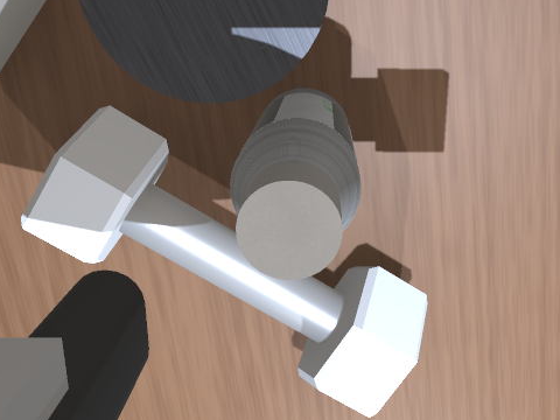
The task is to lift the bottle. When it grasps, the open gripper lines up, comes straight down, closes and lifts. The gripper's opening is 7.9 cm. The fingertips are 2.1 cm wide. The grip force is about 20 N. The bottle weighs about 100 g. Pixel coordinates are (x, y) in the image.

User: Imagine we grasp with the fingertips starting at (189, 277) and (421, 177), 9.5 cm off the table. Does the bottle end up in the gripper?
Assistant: Yes.
